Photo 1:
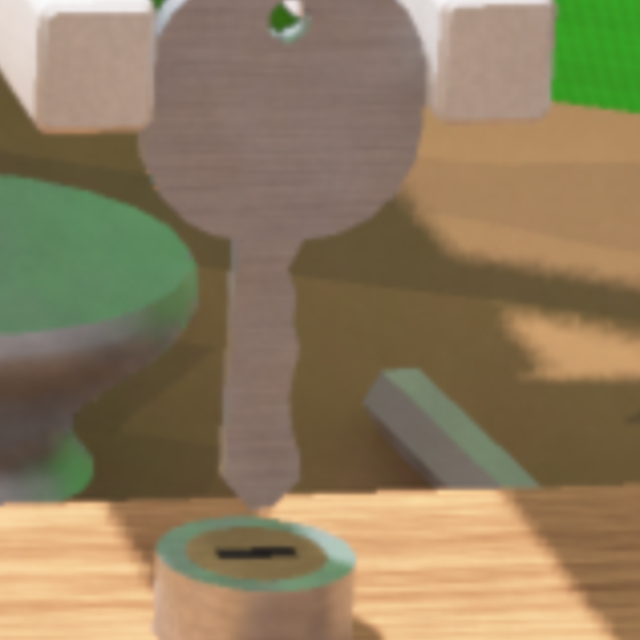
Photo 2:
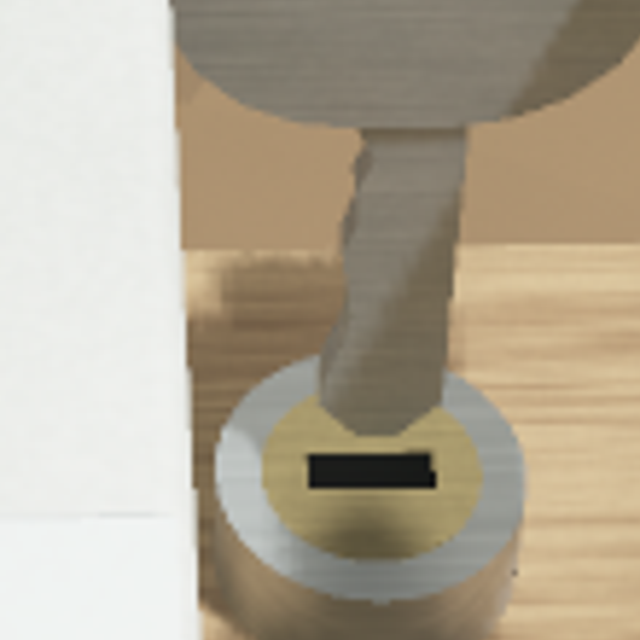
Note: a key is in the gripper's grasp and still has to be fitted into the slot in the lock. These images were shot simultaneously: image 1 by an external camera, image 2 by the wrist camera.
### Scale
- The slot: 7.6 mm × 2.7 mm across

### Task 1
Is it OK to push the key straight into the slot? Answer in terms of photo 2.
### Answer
Yes. It's lined up and straight, so push it straight in.

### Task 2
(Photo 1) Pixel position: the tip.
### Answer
[258, 504]

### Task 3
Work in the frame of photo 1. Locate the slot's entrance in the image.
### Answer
[256, 553]

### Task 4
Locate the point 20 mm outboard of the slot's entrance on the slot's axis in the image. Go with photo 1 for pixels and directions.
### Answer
[267, 352]

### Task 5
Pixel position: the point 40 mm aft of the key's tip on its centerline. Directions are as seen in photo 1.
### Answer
[281, 96]

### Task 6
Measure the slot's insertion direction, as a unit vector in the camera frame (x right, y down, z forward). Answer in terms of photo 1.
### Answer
[-0.03, 0.96, 0.27]

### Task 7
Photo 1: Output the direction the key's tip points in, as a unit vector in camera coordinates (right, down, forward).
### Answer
[-0.03, 0.96, 0.27]

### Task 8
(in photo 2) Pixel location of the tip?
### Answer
[375, 421]

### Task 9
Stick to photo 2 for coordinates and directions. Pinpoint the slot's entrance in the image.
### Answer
[371, 471]

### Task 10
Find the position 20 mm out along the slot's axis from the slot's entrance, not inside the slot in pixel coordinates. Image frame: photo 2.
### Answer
[389, 247]

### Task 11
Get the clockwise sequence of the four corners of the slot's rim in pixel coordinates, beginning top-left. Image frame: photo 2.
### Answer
[306, 454], [432, 452], [436, 487], [309, 490]

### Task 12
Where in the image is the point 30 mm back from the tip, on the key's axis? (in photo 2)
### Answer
[403, 61]

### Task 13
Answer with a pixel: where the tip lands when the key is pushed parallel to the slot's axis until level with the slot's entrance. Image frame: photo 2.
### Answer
[371, 472]

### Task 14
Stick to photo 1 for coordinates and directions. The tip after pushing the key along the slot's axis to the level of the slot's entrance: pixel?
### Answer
[256, 553]

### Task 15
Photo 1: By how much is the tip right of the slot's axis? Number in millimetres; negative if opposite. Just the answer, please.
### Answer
0.0
